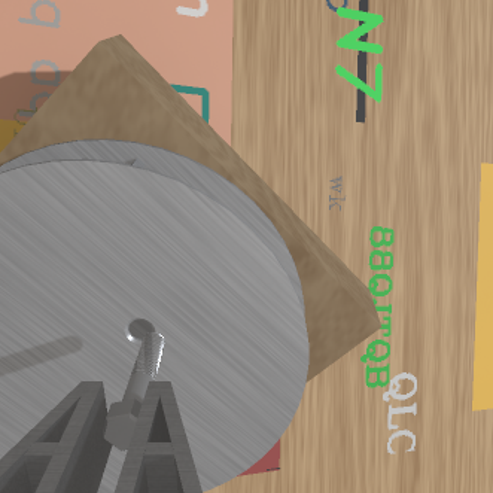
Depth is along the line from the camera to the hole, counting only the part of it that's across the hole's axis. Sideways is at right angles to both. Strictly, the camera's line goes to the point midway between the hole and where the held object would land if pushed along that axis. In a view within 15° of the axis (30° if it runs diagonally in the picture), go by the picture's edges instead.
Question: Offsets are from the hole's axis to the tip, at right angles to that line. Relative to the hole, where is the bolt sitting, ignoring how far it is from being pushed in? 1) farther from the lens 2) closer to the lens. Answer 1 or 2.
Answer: 2

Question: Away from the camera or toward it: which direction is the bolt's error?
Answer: Toward the camera.

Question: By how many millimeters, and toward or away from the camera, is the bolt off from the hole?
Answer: 7.6 mm toward the camera.

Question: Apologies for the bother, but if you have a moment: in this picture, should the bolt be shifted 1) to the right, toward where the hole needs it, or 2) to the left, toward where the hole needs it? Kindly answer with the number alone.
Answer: 2

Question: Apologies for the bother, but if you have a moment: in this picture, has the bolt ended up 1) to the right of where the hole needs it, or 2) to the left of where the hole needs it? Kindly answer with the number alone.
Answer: 1
